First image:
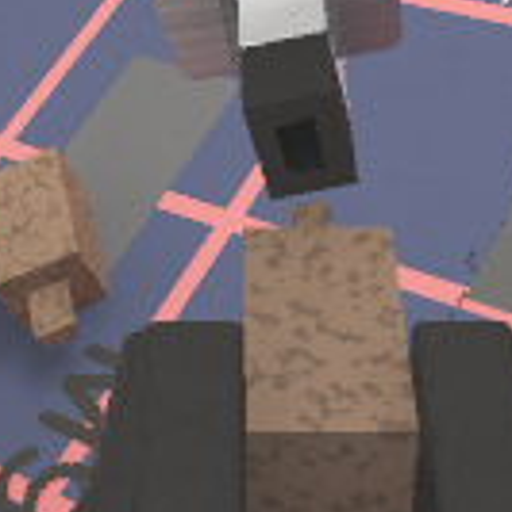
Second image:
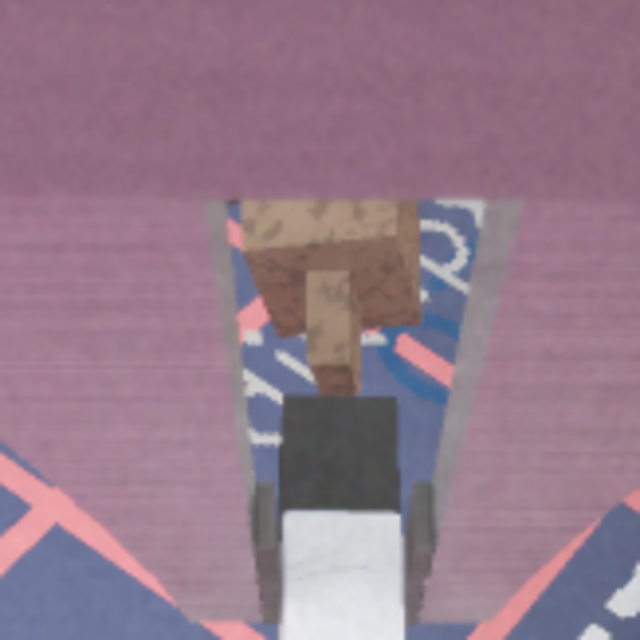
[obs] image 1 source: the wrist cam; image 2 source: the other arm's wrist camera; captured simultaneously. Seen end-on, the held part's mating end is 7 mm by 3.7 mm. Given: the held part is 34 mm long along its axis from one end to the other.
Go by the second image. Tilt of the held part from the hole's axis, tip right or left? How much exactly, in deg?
0°
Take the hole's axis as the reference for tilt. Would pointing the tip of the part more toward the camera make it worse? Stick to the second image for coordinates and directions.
No
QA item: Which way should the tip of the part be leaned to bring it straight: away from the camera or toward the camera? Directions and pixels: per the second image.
The tip should be leaned 3° toward the camera.
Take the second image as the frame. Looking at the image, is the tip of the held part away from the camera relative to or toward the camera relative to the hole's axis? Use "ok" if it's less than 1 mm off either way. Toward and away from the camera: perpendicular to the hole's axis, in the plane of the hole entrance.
away
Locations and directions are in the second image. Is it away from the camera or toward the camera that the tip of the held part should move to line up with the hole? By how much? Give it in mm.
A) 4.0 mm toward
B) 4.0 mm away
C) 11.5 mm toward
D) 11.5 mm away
A
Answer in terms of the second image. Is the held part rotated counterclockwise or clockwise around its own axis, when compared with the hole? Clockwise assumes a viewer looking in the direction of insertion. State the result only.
clockwise
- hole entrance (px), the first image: [301, 147]
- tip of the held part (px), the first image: [310, 226]
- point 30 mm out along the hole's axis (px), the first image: [320, 370]
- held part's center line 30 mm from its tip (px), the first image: [326, 457]
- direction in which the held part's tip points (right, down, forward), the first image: [-0.01, -0.54, 0.84]
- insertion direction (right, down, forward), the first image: [-0.03, -0.59, 0.81]
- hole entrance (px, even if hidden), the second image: [335, 434]
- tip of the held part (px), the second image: [335, 381]
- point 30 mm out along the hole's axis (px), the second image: [330, 144]
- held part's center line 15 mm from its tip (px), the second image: [334, 233]
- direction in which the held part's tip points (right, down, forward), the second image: [0.01, 0.95, -0.31]
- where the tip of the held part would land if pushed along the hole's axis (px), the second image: [336, 458]
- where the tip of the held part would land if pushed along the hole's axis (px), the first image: [306, 175]
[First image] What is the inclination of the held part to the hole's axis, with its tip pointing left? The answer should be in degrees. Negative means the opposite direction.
-1
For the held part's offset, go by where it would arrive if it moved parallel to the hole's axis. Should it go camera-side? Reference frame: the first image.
Yes.
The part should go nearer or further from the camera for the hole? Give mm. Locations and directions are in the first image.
Nearer, 4.0 mm.
